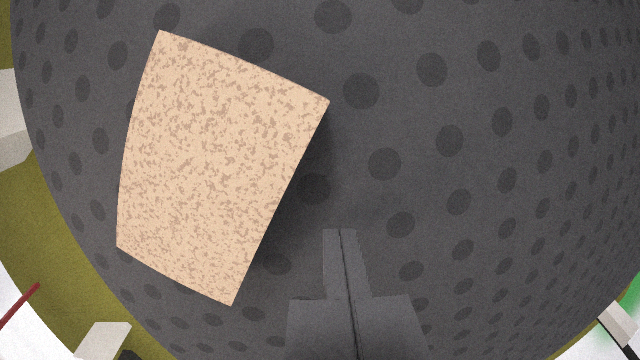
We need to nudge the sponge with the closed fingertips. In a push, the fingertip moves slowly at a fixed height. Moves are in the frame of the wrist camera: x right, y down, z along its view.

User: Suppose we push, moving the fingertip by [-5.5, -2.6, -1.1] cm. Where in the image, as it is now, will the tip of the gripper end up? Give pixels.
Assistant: [215, 181]

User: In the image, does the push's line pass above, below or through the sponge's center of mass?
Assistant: Through it

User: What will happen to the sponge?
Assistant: It slides along with almost no turn.
